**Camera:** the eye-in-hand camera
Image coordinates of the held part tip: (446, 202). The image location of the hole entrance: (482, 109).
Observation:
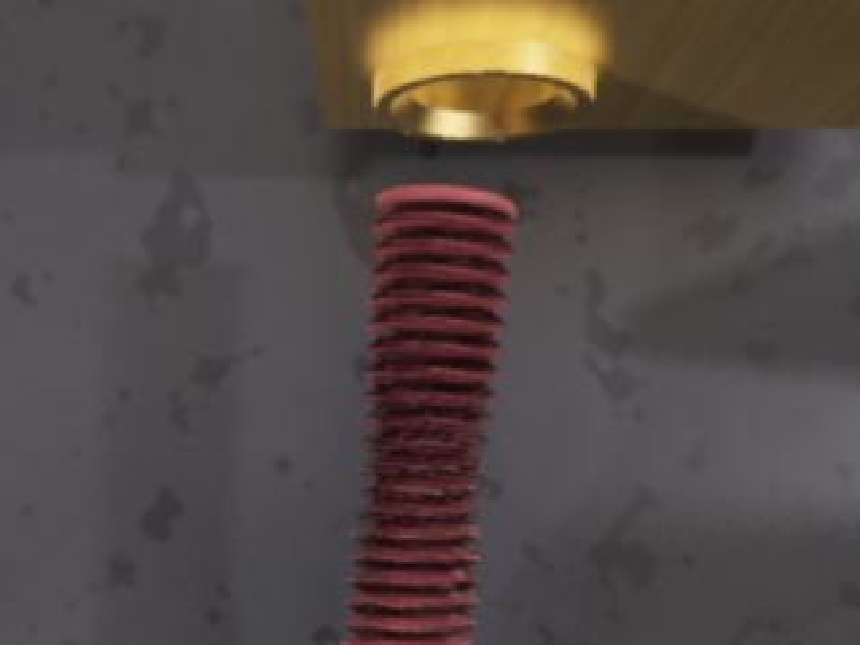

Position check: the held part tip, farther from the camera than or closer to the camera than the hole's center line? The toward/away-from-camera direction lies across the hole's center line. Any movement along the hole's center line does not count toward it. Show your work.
Tip at (446, 202), hole at (482, 109)
Gap along the axis ≈ 11.0 mm
Pushed straight in, it lands at (447, 92)
Its miss has a component of 17.9 px closer to the camera
Scale that way ≈ 3.03 px/mm
Offset = 17.9 / 3.03 = 5.9 mm
Final answer: Closer

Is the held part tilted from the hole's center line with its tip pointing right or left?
Right

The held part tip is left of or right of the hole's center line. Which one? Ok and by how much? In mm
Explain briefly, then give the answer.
Tip at (446, 202), hole at (482, 109)
Gap along the axis ≈ 11.0 mm
Pushed straight in, it lands at (447, 92)
Its miss has a component of 35.6 px left
Scale that way ≈ 9.17 px/mm
Offset = 35.6 / 9.17 = 3.9 mm
Final answer: Left, 3.9 mm

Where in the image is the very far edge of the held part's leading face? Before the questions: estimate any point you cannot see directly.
(447, 217)

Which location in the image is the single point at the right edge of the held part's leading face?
(512, 207)

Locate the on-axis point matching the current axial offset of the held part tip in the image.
(481, 214)

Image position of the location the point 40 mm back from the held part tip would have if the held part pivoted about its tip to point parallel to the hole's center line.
(442, 572)

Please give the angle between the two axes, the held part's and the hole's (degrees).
5°
